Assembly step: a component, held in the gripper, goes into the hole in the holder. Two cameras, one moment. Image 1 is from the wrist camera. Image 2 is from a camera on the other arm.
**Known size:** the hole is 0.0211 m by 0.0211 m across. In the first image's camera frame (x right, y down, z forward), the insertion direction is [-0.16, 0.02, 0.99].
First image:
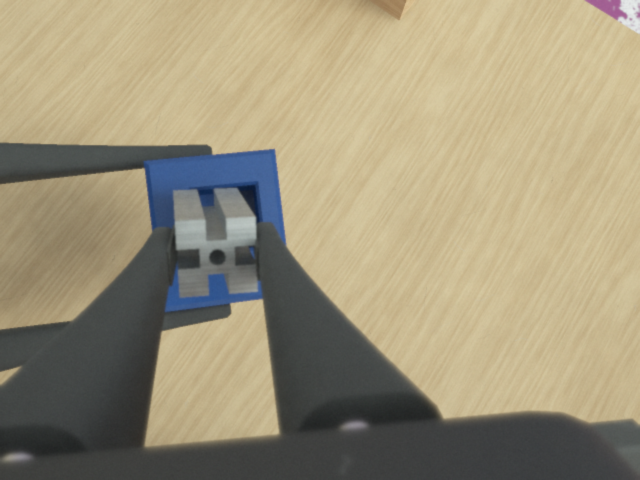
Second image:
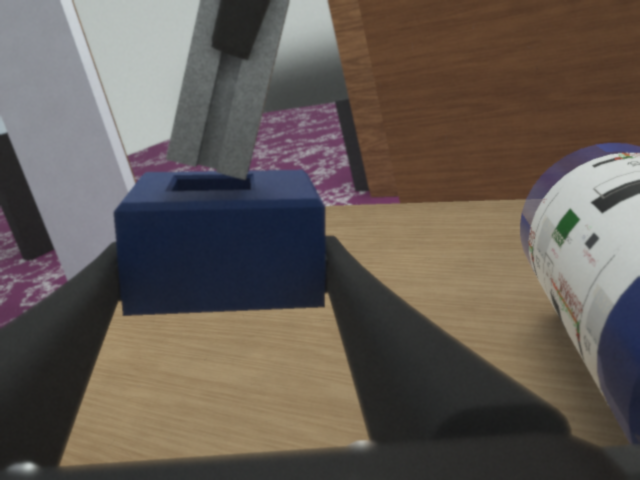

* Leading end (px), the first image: (206, 219)
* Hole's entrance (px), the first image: (227, 218)
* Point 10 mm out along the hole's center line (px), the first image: (227, 216)
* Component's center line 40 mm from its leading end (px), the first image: (215, 250)
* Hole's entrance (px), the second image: (212, 182)
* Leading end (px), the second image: (209, 165)
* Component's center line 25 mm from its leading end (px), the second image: (231, 70)
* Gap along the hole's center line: 5.7 mm
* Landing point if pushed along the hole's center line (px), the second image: (210, 186)
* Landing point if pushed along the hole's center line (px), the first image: (207, 220)
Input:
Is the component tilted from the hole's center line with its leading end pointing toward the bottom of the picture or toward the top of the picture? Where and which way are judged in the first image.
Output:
Up
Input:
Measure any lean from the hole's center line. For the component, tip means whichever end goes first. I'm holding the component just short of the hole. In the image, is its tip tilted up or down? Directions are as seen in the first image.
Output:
Up
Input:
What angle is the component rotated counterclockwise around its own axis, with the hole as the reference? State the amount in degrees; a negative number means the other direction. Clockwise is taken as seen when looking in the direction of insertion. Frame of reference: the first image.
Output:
-4
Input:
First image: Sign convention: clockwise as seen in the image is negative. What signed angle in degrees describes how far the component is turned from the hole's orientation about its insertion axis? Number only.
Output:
-4
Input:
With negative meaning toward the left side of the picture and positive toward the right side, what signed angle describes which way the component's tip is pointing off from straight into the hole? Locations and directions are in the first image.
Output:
-5°
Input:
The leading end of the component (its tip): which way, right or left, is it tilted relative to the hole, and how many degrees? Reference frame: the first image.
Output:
Left, 5°
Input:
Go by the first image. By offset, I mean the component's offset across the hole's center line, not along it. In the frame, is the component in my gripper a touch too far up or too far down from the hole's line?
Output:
down
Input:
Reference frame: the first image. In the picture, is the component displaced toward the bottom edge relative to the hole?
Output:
Yes
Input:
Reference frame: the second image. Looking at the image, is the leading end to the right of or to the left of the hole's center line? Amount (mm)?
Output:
Left, 0.4 mm
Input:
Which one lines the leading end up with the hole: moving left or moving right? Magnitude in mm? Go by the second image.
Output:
Right, 0.4 mm
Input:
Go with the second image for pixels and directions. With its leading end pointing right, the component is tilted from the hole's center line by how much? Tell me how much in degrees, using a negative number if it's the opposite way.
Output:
-15
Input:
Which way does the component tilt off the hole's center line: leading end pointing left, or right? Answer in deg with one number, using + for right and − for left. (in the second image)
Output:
-15
